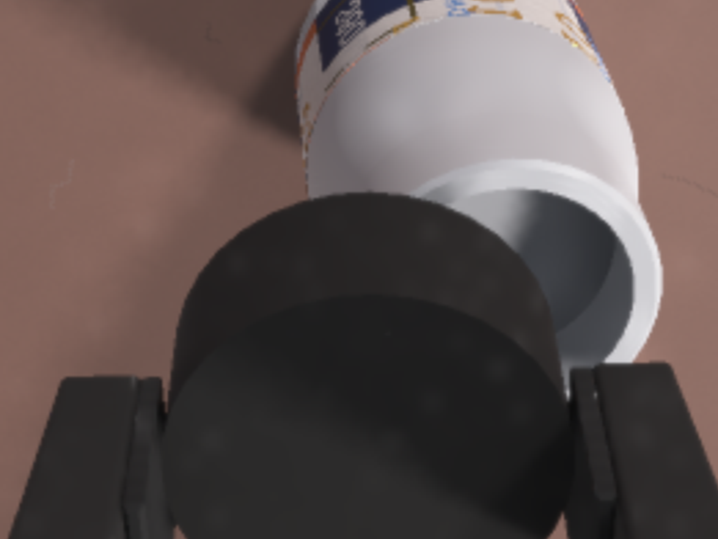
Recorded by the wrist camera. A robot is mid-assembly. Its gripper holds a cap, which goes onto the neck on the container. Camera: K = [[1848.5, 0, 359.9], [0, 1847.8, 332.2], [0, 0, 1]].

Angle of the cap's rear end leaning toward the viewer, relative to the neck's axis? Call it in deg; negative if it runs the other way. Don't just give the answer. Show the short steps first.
If it were straight, the cap would be seen about 35° from end-on
It's seen about 34° from end-on
Its rear end leans 35 - 34 = 1° toward the viewer, so its leading end points away from the viewer
Answer: 1
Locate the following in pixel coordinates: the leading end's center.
(365, 356)
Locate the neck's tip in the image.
(504, 303)
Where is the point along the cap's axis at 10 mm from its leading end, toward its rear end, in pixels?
(367, 423)
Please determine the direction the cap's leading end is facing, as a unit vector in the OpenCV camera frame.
[-0.01, -0.55, 0.83]
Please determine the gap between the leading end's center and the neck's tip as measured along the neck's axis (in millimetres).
3.8
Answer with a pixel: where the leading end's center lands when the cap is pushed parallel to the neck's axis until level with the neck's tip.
(362, 332)
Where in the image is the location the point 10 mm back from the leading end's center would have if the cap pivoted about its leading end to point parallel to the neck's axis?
(375, 423)
